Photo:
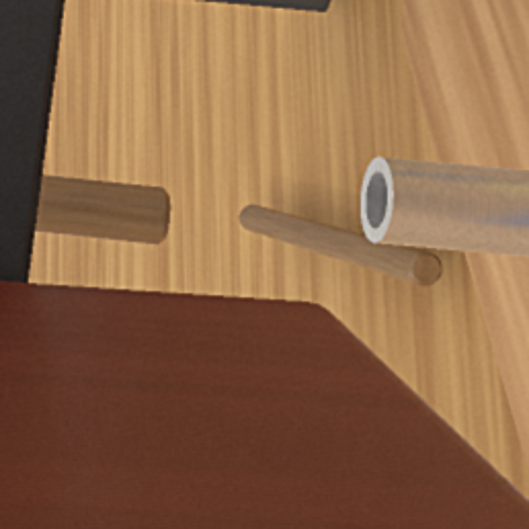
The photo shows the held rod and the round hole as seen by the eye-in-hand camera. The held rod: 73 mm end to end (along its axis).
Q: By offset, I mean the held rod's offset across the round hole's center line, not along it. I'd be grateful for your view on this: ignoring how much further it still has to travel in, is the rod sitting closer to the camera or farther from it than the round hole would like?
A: closer
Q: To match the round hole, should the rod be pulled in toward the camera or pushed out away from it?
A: Pushed out
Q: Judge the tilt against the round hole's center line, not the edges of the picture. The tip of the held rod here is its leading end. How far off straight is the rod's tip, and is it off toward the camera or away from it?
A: 4°, toward the camera
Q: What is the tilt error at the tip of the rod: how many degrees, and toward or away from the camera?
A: 4° toward the camera
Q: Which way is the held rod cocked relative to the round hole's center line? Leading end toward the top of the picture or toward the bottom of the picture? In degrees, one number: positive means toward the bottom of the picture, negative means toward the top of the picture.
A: 1
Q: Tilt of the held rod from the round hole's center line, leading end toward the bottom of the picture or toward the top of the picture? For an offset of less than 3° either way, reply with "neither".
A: neither
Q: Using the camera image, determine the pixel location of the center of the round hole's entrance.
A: (376, 199)
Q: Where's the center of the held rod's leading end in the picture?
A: (166, 216)
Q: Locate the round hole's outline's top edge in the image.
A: (378, 170)
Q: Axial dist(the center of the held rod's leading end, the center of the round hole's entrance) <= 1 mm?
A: no
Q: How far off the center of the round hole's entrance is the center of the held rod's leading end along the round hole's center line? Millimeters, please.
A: 22 mm
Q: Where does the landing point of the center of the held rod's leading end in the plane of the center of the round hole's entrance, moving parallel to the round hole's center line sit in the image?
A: (412, 239)
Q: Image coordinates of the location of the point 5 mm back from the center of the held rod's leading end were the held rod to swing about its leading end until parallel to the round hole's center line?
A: (111, 211)
